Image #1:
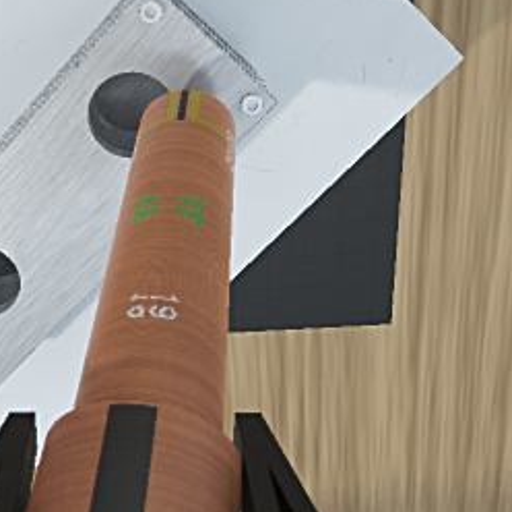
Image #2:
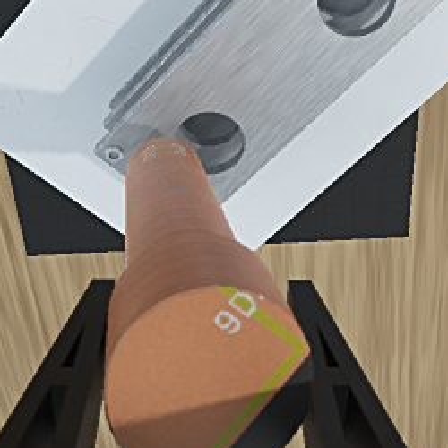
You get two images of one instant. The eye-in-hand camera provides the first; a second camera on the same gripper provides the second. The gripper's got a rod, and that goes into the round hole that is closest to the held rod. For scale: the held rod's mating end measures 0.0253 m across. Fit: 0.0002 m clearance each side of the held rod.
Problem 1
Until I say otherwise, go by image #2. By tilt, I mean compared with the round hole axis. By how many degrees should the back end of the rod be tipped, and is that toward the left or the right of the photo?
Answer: 6°, toward the left.
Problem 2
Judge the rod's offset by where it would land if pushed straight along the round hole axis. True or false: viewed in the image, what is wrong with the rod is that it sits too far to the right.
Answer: False
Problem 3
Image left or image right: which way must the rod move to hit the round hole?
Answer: Image right
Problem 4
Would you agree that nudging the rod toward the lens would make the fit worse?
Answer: No
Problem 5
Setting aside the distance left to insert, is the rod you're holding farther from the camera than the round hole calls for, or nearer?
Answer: Farther
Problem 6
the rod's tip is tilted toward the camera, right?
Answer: no
